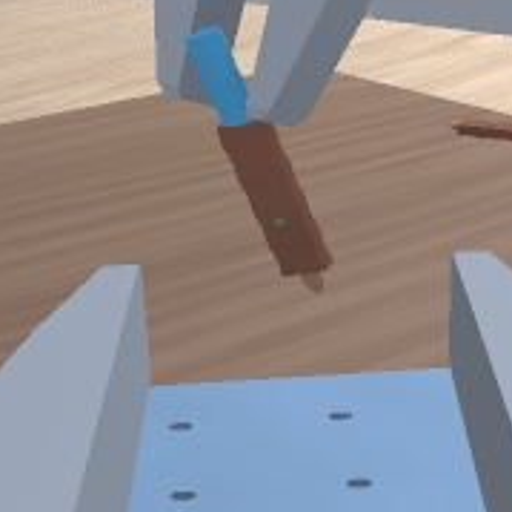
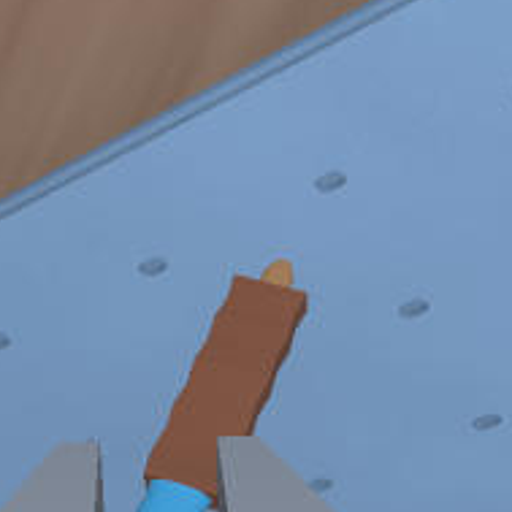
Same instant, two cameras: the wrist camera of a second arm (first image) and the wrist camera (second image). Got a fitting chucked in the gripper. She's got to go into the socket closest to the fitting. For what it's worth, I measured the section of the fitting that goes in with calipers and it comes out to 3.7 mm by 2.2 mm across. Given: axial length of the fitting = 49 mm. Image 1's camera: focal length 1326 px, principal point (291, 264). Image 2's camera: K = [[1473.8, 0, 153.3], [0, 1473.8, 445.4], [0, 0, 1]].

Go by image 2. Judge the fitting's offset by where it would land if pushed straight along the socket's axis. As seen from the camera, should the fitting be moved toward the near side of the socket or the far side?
far
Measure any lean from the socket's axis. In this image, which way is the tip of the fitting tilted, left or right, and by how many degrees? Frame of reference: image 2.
Right, 15.4 degrees
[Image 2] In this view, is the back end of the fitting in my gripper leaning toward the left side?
Yes
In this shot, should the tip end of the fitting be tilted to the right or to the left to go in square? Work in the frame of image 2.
It should be tilted to the left.
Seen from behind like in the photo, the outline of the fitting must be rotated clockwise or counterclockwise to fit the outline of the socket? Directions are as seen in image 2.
counterclockwise
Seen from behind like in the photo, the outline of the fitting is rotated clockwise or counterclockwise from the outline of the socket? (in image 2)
clockwise
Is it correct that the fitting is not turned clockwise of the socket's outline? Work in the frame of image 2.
No
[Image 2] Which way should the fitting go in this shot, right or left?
It should go right.
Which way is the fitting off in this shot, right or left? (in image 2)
It's off to the left.
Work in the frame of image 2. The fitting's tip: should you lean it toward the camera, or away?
away
